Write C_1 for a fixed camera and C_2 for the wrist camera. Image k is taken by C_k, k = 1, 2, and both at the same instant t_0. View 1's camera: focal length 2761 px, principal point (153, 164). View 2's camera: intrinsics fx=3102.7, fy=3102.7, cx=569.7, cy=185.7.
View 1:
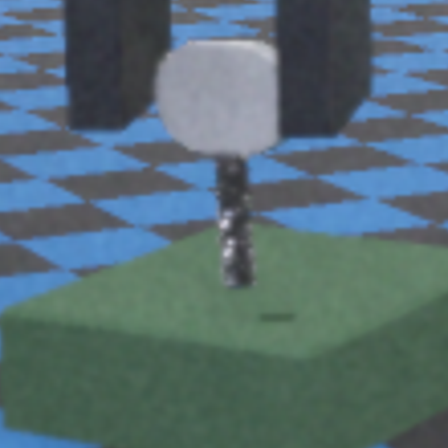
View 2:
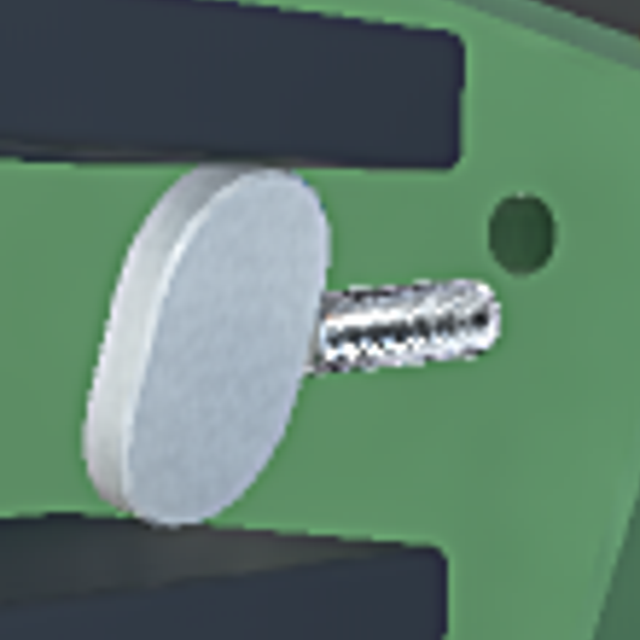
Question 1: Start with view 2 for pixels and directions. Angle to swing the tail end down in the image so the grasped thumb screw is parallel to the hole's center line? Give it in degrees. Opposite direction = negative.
-3
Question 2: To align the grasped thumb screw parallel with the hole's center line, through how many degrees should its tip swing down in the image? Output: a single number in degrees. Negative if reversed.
3
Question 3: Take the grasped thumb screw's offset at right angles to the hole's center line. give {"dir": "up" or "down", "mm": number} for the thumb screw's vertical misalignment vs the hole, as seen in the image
{"dir": "down", "mm": 4.3}
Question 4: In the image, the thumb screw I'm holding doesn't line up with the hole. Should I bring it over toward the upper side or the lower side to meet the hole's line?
upper
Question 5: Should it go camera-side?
Yes.
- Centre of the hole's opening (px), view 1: (276, 317)
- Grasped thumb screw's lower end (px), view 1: (239, 285)
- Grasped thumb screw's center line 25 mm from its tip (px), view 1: (224, 60)
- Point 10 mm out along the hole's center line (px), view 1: (275, 228)
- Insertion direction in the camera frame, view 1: [0.02, 0.98, 0.20]
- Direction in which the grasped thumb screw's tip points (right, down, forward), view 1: [0.07, 0.98, 0.19]
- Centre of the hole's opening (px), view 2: (521, 234)
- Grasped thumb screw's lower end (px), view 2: (470, 317)
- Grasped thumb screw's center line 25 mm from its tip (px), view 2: (151, 350)
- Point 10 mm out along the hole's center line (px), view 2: (409, 231)
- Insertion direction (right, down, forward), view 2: [0.54, 0.03, 0.84]
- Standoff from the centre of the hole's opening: 3.3 mm
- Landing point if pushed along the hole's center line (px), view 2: (506, 317)
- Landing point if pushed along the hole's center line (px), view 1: (239, 313)
